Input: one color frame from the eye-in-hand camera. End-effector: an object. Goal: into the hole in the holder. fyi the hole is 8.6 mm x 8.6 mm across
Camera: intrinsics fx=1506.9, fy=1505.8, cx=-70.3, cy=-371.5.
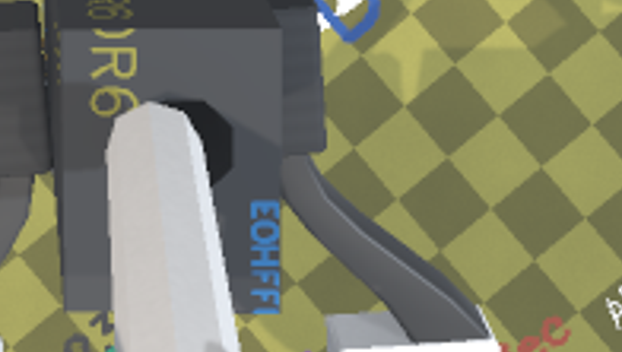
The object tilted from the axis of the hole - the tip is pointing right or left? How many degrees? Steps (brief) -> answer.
Tip at (153, 144)
30 mm back along its center line: (176, 346)
If it were straight, that would be at (201, 347)
The difference has a component of 23.7 px left
At about 15.21 px/mm, that's 23.7 / 15.21 = 1.6 mm
Its tail end leans asin(1.6 / 30) = 3° that way, so its tip points right
Final answer: 3° right
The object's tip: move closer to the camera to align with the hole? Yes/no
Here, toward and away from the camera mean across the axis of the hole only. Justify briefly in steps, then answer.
Tip at (153, 144), hole at (184, 147)
Gap along the axis ≈ 4.4 mm
Pushed straight in, it lands at (148, 122)
Its miss has a component of 32.2 px closer to the camera
Scale that way ≈ 10.88 px/mm
Offset = 32.2 / 10.88 = 3.0 mm
Final answer: no
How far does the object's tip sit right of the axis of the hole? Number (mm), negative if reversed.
-2.6
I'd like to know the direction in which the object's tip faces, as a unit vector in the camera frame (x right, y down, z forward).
[0.10, -0.10, 0.99]
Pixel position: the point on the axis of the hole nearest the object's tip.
(191, 170)
